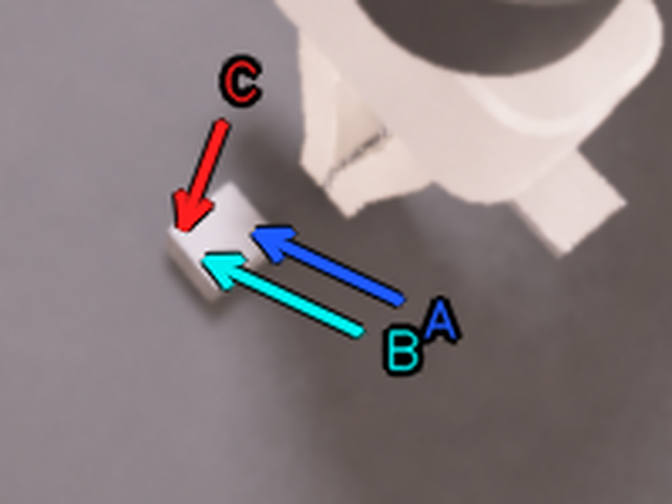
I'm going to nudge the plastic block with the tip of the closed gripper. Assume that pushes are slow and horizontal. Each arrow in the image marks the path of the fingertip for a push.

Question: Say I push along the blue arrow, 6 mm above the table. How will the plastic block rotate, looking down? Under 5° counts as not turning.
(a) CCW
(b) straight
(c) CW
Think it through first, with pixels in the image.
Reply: The push goes from (398, 299) to (259, 233).
In the image, it goes mostly left.
The center of mass is at (220, 242). Projected to the push's height, it's at (218, 246).
The push's line passes above the center of mass.
Pushing left, above the center of mass, turns it counterclockwise.
Answer: a
